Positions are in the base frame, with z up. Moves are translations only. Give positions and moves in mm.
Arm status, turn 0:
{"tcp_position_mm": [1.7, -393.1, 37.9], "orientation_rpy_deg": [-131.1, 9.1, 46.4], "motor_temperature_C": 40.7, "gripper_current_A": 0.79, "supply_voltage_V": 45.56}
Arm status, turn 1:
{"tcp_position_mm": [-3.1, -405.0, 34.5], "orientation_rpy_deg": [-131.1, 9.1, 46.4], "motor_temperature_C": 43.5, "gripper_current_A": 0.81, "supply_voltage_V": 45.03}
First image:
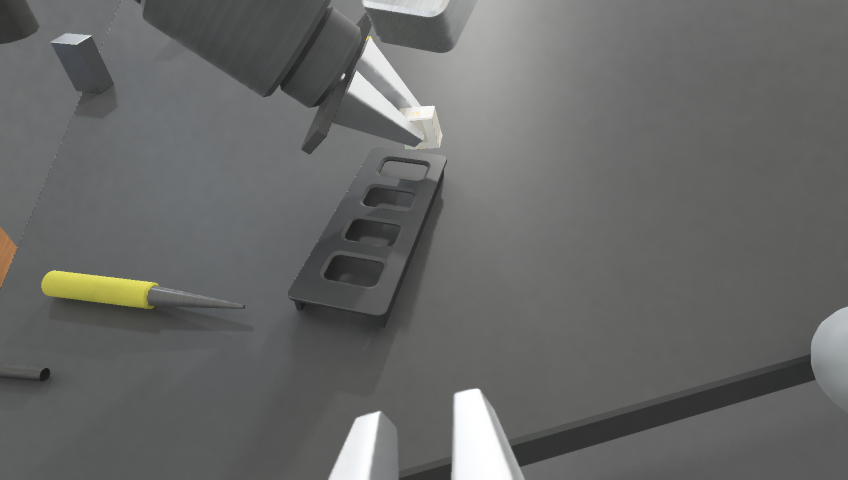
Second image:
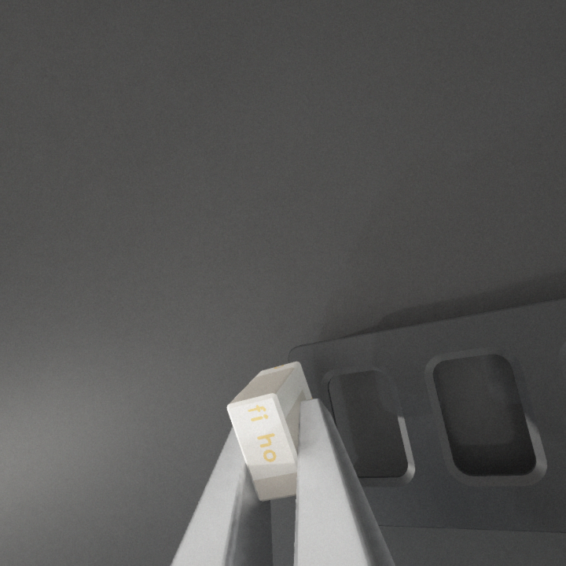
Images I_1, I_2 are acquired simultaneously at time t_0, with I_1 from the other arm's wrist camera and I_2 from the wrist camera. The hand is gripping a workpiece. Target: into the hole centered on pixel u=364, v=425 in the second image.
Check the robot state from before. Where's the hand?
[-3.1, -405.0, 34.5]
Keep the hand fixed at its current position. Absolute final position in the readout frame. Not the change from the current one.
[-3.1, -405.0, 34.5]
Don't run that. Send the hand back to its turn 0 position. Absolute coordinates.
[1.7, -393.1, 37.9]
